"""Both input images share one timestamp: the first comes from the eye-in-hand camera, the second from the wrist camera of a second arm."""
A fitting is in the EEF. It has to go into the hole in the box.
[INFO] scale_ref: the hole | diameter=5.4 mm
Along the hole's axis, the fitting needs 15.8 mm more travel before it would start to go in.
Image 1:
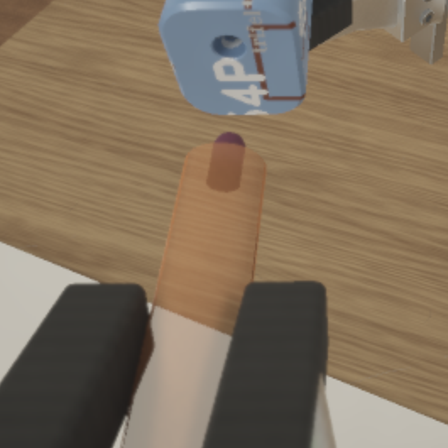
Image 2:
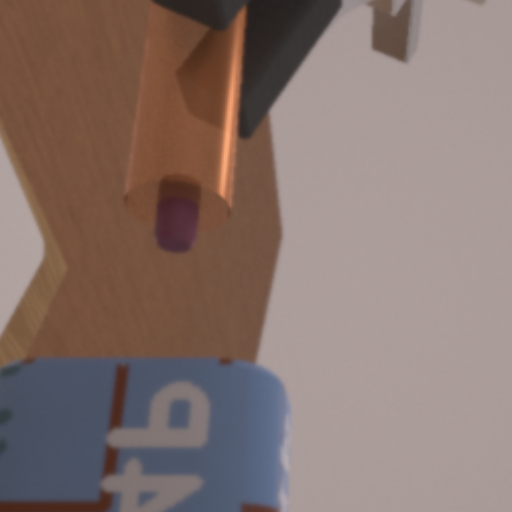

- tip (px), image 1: (230, 139)
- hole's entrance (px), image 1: (229, 48)
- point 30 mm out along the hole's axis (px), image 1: (196, 211)
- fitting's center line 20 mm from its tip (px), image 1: (209, 265)
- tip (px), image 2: (174, 245)
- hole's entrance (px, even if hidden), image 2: (198, 388)
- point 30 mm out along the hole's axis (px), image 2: (219, 147)
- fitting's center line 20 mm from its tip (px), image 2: (189, 98)
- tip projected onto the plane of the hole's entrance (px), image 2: (159, 384)
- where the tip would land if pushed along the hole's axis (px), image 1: (243, 63)
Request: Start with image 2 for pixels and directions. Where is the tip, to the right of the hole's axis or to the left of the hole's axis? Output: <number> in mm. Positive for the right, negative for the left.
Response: -4.0
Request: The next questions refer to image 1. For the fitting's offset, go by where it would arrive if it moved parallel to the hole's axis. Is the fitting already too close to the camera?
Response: No
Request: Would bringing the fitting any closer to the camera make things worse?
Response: No
